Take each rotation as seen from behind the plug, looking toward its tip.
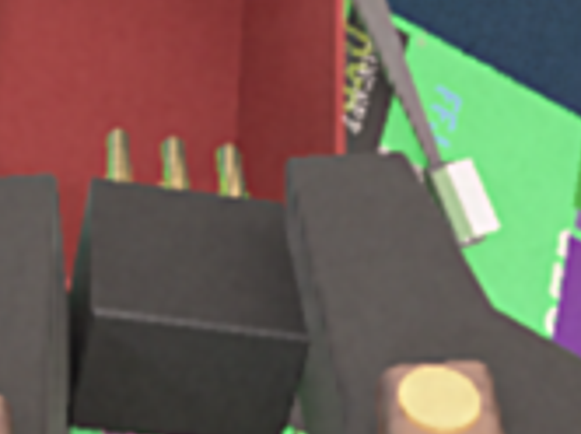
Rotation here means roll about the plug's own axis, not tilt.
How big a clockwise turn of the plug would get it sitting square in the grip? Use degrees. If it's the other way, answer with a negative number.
-13

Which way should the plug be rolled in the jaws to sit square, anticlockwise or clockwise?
Anticlockwise
